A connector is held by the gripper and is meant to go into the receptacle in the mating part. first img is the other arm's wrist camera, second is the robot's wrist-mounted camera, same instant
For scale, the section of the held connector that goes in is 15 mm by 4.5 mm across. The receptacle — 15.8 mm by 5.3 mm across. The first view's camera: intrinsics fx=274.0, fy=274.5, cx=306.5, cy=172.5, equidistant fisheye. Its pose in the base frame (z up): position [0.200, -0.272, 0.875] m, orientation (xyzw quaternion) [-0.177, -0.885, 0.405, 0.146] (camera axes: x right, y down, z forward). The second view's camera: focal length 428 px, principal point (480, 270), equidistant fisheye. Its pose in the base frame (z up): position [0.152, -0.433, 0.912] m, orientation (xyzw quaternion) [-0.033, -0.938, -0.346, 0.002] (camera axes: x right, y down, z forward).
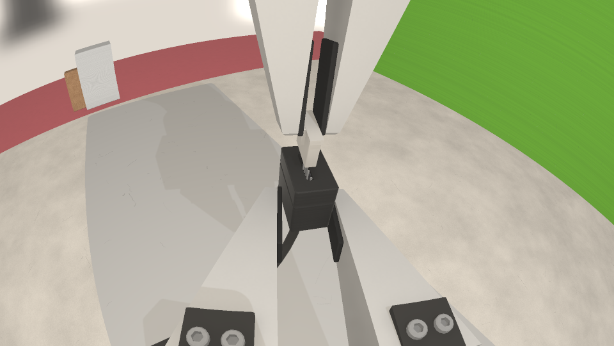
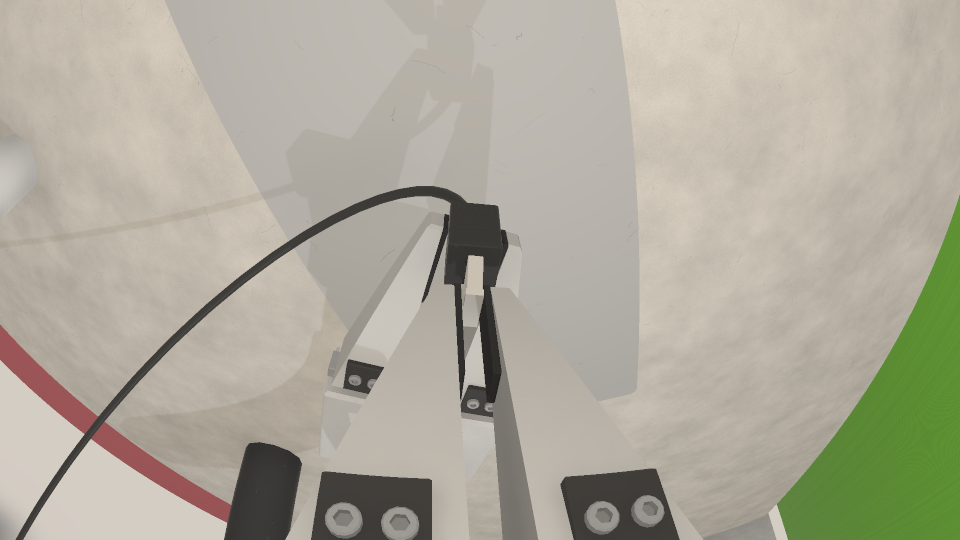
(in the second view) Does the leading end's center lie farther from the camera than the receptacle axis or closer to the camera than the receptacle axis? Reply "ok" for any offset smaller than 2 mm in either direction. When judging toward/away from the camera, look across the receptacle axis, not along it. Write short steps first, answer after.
The second view: leading end at (473, 271), receptacle at (471, 278)
The first view: leading end at (305, 153), receptacle at (308, 165)
Let g be the gap along the axis, d the offset away from the second view's camera, and s the offset to the right in the second view
s ≈ 0.7 mm
In the second view it looks -2.3 mm out along the axis: 0.69 g + 0.72 d = -2.3
In the first view it looks 4.7 mm out along the axis: 0.77 g - 0.56 d + 0.3 s = 4.7
Solving: g = 2.1 mm, d = -5.2 mm
Final answer: closer
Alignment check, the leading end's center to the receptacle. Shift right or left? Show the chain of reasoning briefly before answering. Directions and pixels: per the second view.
Leading end at (473, 271), receptacle at (471, 278)
Gap along the axis ≈ 2.1 mm
Pushed straight in, it lands at (473, 266)
Its miss has a component of 2.3 px right
Scale that way ≈ 3.2 px/mm
Offset = 2.3 / 3.2 = 0.7 mm
Final answer: left
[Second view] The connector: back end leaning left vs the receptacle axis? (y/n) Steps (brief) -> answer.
Leading end at (473, 271)
10 mm back along its center line: (472, 297)
If it were straight, that would be at (473, 294)
The difference has a component of 1.5 px left
At about 3.46 px/mm, that's 1.5 / 3.46 = 0.4 mm
Its back end leans asin(0.4 / 10) = 2° that way, so its leading end points right
Final answer: yes
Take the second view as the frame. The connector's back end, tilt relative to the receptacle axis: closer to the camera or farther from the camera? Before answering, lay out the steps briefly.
If it were straight, the connector would be seen about 43° from end-on
It's seen about 51° from end-on
Its back end leans 51 - 43 = 8° farther from the camera, so its leading end points closer to the camera
Final answer: farther
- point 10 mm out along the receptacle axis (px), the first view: (311, 144)
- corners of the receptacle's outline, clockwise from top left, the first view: (296, 153), (309, 152), (320, 179), (307, 180)
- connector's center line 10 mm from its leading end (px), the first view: (309, 134)
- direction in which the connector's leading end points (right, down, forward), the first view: [-0.13, 0.63, 0.76]
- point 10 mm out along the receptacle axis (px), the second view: (471, 301)
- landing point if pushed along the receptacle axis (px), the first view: (305, 157)
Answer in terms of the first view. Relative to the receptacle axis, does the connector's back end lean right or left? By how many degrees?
2 degrees right
